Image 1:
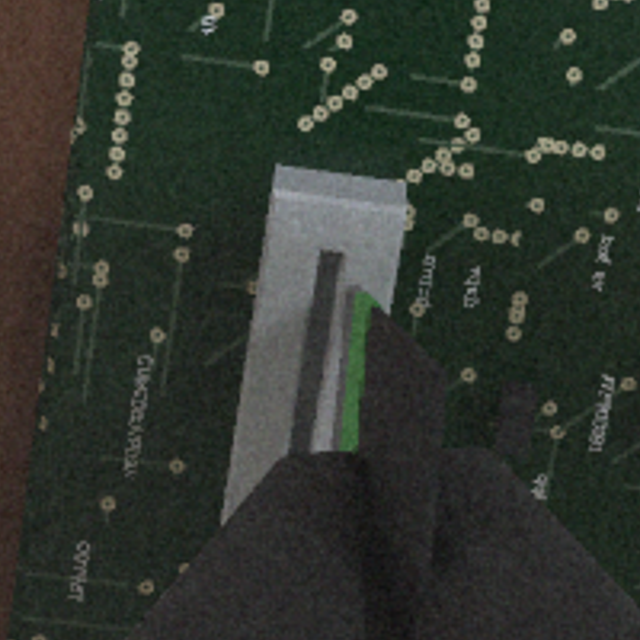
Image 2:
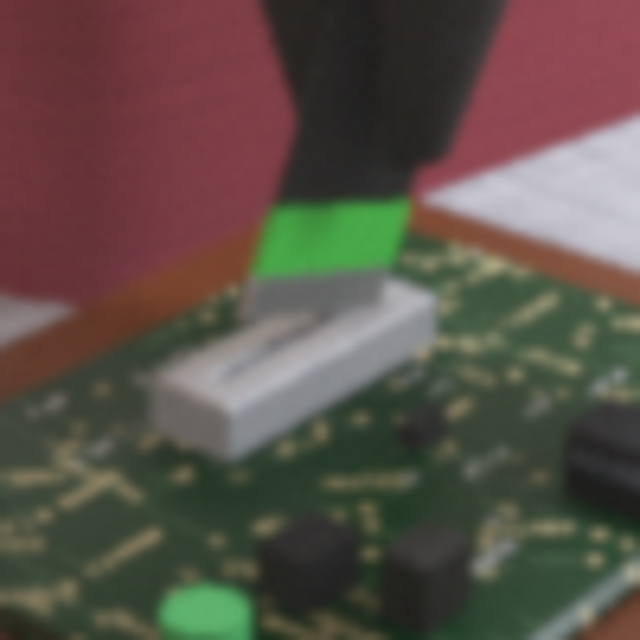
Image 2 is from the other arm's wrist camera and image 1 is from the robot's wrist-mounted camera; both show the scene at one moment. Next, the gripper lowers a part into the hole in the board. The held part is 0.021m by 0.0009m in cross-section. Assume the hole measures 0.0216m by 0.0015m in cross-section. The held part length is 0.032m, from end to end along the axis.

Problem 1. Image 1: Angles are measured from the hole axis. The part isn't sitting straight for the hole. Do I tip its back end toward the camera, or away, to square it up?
Away
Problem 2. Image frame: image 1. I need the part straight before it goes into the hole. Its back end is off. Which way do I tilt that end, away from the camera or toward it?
Away from the camera.
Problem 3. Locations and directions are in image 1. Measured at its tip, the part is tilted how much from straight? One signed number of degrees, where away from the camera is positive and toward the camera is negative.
+17°
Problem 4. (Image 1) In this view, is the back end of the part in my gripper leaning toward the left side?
No
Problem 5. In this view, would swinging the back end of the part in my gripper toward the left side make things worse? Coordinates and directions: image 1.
No
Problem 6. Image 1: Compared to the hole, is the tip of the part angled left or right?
Left.
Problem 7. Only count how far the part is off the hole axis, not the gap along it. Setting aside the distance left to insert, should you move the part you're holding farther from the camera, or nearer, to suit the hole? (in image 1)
Nearer
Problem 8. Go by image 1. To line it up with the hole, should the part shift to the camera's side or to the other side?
the camera's side
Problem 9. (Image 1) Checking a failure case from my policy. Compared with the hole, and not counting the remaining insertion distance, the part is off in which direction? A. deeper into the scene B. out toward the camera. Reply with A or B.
A
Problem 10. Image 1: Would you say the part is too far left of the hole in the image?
No
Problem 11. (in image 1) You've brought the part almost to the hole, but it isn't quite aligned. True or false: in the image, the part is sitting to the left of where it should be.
False
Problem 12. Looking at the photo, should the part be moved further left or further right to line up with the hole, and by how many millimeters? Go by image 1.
Further left, 2.2 mm
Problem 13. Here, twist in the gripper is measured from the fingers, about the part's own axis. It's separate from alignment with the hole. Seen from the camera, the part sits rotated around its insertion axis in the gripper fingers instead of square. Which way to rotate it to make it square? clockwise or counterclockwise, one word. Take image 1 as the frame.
counterclockwise
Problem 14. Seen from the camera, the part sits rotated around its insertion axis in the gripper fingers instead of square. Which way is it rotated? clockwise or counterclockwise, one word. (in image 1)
clockwise
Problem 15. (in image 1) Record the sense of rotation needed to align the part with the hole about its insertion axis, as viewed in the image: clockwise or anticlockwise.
clockwise
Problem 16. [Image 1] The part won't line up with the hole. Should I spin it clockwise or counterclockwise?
Spin it 2° clockwise.
